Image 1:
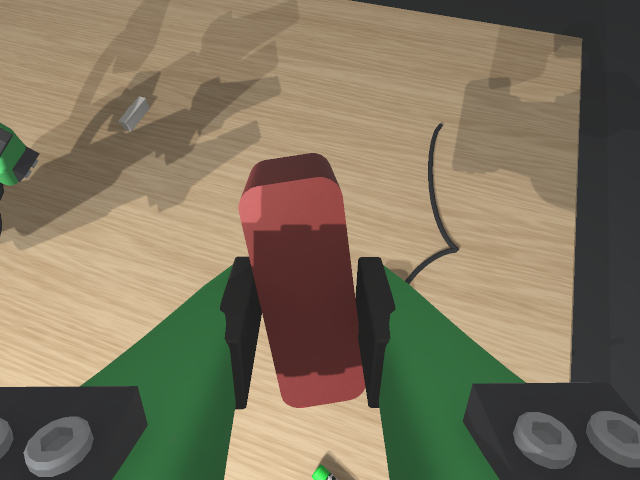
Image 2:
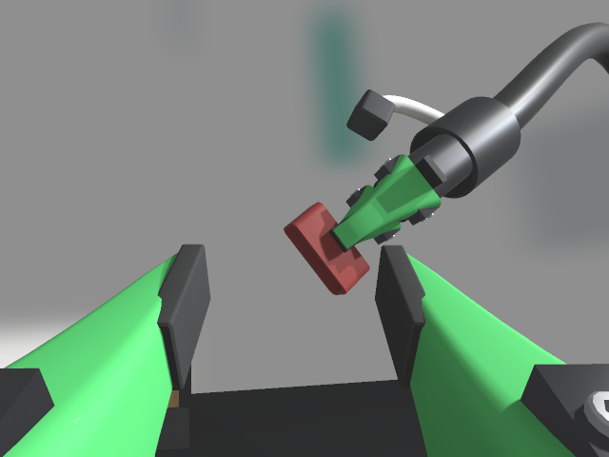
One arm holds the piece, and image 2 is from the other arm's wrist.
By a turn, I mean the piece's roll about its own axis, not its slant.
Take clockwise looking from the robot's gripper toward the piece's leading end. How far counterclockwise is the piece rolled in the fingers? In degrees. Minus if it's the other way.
+8.9

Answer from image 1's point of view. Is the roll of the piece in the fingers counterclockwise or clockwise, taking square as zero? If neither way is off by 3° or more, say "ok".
Counterclockwise
